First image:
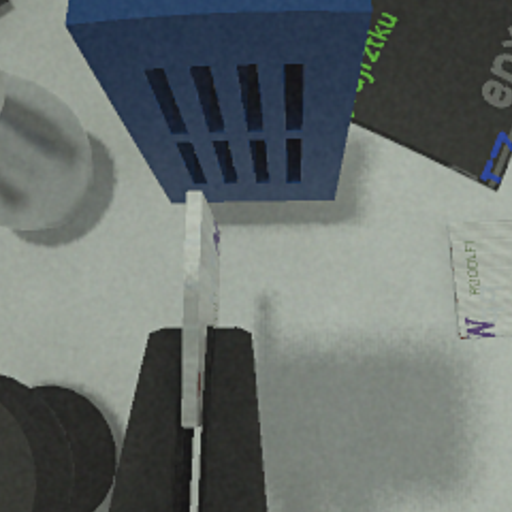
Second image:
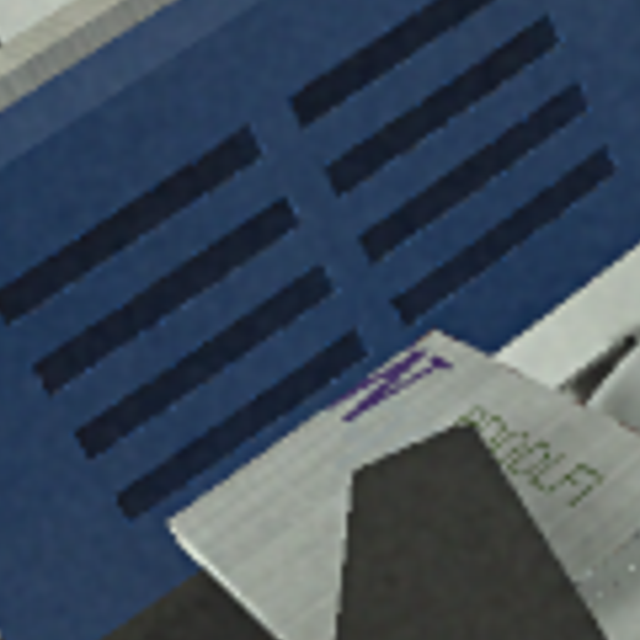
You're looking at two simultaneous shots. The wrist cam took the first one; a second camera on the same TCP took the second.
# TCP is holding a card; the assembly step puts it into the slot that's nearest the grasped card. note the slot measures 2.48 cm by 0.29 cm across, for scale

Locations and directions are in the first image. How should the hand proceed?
It's lined up and straight, so guide it straight in.
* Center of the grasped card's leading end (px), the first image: (205, 213)
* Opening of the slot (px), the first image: (209, 103)
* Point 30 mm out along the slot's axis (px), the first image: (204, 284)
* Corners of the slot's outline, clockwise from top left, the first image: (189, 67), (209, 66), (225, 132), (209, 132)
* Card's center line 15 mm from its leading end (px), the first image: (203, 310)
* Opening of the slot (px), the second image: (208, 361)
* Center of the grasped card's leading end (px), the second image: (308, 434)
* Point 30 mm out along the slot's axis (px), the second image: (381, 486)
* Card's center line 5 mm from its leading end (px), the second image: (341, 457)
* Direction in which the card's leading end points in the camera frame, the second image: [-0.37, -0.15, 0.91]
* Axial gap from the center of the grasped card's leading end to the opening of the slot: 18.8 mm
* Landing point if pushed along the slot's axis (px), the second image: (208, 361)
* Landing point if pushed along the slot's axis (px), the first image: (208, 103)

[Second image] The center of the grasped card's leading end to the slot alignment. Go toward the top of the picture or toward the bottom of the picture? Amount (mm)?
0.0 mm
